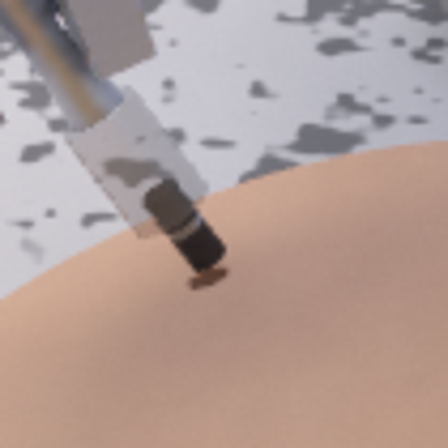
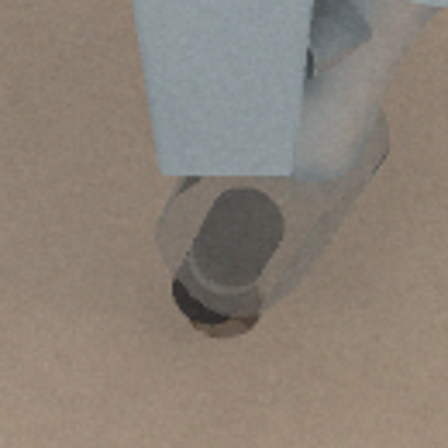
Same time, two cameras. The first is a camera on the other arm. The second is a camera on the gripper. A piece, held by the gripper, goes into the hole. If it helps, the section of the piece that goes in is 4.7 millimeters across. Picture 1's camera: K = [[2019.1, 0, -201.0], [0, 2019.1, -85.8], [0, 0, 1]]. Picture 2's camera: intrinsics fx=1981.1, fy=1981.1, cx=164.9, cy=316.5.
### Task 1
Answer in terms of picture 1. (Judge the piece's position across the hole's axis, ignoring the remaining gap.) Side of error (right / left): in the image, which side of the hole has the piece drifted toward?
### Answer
Right
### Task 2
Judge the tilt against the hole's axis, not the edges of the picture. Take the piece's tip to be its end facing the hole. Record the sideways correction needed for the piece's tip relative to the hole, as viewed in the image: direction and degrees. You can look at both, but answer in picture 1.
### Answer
Left, 13°
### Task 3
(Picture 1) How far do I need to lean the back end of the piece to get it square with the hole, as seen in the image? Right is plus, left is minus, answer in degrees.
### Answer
13°
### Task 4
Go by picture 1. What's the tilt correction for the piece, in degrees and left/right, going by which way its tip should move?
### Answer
13° left
